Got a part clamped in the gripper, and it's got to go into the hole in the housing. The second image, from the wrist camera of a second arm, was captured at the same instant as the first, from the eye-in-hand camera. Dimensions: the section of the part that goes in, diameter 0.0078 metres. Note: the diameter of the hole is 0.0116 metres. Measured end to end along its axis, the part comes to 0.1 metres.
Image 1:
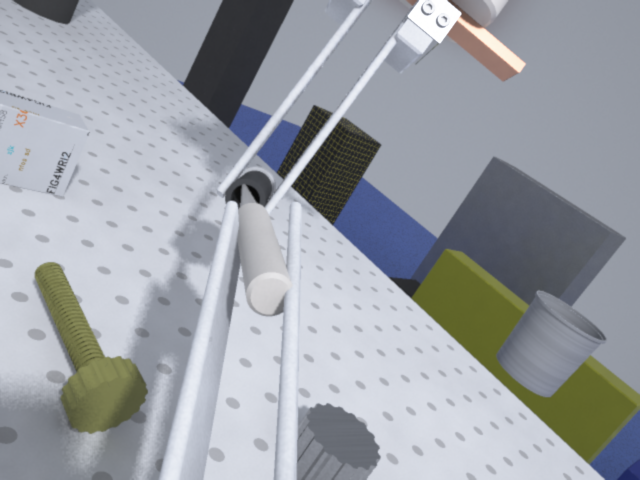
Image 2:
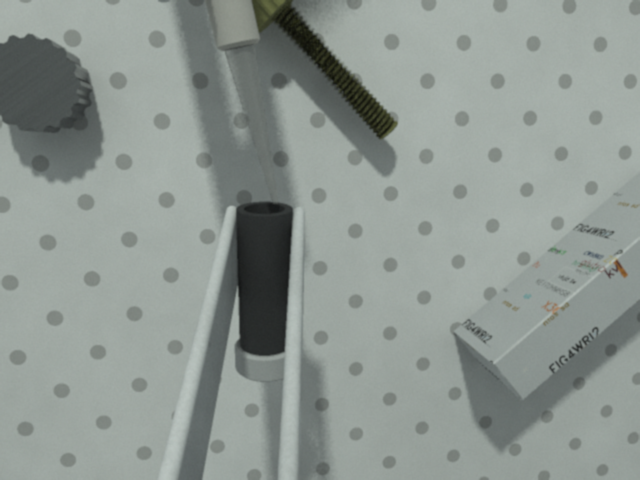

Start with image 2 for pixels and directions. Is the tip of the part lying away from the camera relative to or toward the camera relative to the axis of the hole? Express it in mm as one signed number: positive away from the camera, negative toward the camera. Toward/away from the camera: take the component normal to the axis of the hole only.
-4.5
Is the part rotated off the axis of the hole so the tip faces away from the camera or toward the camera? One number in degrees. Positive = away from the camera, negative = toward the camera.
-2
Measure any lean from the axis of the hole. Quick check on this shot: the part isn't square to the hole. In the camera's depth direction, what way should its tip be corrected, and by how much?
Away from the camera, 2°
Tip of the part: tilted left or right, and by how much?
Right by 13°
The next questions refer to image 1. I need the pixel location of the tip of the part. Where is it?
(243, 186)
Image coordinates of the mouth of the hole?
(245, 199)
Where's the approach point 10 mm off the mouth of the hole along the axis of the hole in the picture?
(242, 202)
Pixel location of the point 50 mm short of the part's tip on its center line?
(253, 227)
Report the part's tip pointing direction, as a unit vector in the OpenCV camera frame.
[-0.18, -0.34, 0.92]
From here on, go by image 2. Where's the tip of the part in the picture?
(275, 203)
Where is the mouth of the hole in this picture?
(264, 208)
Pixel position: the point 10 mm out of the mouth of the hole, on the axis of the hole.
(264, 173)
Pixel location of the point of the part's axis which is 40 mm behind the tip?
(240, 52)
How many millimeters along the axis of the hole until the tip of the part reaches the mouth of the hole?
2.8 mm
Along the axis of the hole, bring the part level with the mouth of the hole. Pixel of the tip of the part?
(275, 212)
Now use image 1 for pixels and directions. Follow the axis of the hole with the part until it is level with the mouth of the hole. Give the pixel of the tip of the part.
(244, 185)
